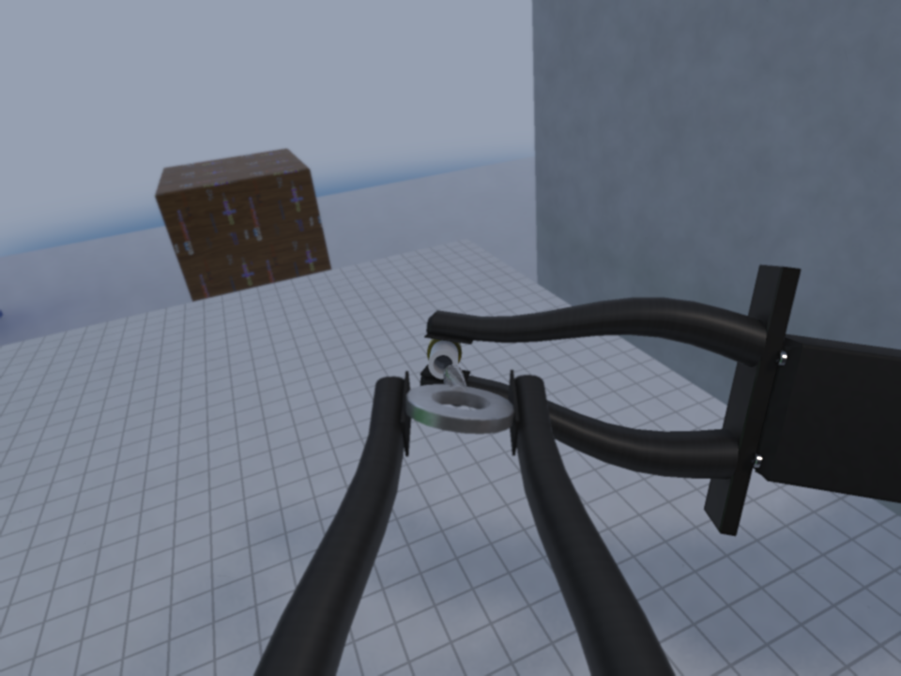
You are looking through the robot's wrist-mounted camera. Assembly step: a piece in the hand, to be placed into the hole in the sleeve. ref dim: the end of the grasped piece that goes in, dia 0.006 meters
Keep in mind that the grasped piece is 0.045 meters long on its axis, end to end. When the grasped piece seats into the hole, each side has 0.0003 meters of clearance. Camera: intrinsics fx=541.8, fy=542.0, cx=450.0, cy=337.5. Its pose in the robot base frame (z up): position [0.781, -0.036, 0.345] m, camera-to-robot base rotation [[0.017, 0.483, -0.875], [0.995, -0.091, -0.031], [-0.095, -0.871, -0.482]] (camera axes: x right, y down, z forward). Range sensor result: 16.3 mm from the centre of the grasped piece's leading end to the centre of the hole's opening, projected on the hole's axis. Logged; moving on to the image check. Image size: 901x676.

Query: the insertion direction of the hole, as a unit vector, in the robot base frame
[-0.95, 0.00, -0.31]
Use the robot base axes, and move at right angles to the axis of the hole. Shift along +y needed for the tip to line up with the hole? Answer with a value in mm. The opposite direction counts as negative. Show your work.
Move right ≈ -3.4 mm, along [0.03, 1.00, -0.09]
Move toward the bottom of the picture ≈ 1.0 mm, along [0.31, -0.10, -0.94]
y: -3.4 × 1.0 + 1.0 × -0.1 = -3.5 mm
=> -3.5
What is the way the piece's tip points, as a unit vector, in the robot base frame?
[-0.95, -0.06, -0.31]
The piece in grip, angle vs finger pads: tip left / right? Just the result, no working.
left
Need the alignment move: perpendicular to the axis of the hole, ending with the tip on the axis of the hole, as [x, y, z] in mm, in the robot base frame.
[0.2, -3.4, -0.7]
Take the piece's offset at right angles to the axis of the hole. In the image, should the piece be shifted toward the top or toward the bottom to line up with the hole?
Toward the bottom
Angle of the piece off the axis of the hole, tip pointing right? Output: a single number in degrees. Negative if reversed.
-3
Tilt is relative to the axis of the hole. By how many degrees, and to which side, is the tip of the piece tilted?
3° to the left
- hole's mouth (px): [443, 364]
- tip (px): [452, 374]
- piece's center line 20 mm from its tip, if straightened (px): [452, 393]
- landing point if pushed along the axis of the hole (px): [453, 361]
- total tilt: 3°
